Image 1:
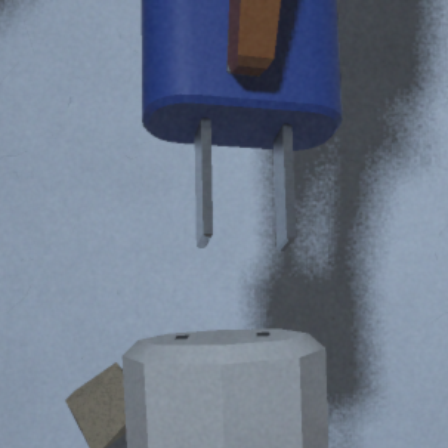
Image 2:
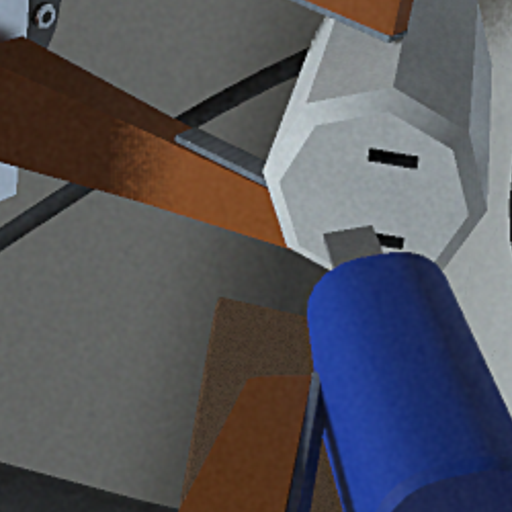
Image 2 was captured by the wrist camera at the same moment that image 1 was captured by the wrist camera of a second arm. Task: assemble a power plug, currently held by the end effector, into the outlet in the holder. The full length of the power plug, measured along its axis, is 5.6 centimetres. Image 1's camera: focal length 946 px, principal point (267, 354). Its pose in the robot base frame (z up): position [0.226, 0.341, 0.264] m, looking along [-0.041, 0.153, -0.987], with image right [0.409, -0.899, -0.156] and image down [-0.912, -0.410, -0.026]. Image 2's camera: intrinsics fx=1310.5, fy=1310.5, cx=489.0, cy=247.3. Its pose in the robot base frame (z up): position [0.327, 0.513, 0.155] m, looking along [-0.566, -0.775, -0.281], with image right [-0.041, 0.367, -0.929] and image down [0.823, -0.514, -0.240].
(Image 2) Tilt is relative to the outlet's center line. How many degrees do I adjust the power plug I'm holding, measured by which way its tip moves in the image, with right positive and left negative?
17°
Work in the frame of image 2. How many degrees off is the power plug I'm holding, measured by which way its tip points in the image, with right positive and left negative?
-17°
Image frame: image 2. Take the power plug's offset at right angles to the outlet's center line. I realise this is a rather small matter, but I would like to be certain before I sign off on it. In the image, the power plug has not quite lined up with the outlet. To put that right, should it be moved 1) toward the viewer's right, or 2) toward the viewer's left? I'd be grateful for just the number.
1
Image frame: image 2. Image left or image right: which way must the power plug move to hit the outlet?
Image right
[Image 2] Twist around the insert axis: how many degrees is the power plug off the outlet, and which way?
13°, counterclockwise
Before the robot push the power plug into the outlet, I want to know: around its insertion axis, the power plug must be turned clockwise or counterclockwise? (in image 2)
Clockwise
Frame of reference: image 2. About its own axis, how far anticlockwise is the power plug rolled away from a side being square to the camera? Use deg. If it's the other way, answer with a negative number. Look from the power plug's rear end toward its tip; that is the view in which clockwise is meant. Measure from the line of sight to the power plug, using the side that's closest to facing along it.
-11
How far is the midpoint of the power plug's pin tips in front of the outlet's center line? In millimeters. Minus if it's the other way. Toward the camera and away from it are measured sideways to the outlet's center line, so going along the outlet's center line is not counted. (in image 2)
-4
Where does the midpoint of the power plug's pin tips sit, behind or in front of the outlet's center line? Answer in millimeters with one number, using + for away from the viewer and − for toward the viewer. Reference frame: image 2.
4
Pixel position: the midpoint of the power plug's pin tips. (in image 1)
(245, 244)
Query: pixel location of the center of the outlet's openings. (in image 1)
(222, 335)
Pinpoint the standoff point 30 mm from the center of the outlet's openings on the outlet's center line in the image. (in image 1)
(214, 140)
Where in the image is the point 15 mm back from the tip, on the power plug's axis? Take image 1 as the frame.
(243, 151)
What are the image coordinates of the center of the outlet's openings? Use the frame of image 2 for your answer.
(386, 199)
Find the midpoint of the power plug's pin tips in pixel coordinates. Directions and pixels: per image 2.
(351, 273)
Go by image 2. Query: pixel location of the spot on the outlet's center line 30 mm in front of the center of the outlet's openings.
(365, 315)
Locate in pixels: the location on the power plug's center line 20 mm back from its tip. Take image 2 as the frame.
(385, 365)
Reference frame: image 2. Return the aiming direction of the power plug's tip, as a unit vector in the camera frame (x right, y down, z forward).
[-0.28, -0.52, 0.81]
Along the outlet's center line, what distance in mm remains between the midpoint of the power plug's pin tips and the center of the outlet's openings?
14 mm
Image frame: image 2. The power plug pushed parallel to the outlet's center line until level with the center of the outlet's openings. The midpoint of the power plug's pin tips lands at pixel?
(362, 223)
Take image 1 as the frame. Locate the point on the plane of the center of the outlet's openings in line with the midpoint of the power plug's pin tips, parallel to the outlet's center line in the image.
(249, 336)
